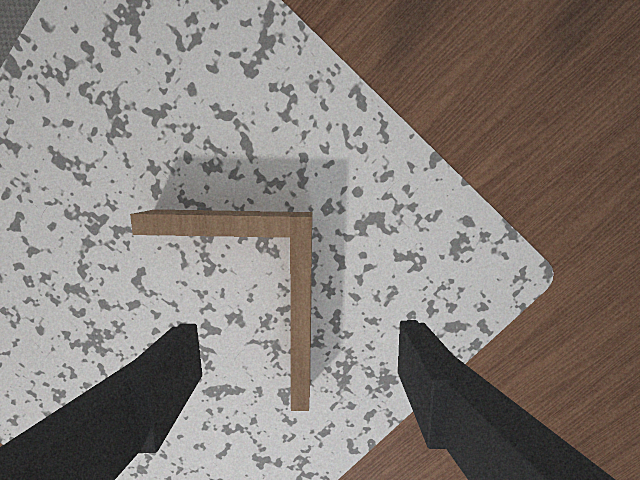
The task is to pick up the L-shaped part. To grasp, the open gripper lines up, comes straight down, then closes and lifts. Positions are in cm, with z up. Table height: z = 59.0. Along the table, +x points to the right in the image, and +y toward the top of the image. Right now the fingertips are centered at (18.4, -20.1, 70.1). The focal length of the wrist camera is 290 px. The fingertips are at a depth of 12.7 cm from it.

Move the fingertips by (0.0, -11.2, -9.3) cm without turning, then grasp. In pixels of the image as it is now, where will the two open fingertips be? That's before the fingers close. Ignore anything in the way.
(256, 406) and (360, 404)

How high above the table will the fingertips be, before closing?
1.8 cm

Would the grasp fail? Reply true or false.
false
